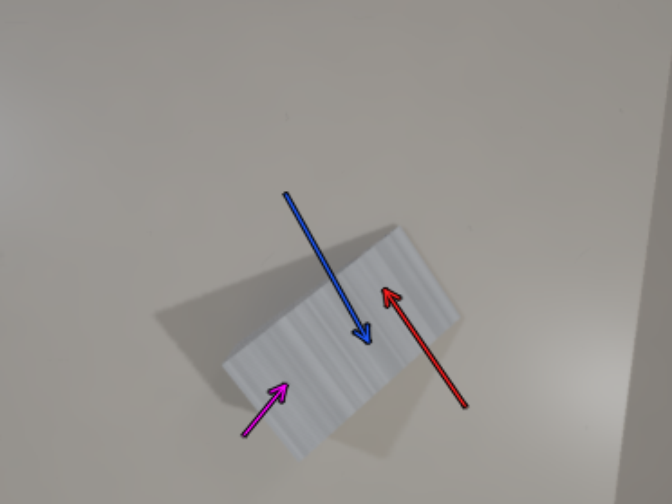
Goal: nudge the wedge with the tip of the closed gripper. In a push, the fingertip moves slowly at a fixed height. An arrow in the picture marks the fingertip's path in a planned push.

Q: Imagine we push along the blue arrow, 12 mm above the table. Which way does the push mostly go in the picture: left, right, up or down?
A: down

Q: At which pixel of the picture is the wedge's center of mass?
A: (325, 353)

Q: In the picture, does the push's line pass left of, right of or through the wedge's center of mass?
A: Right of it

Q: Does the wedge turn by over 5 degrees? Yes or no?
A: Yes
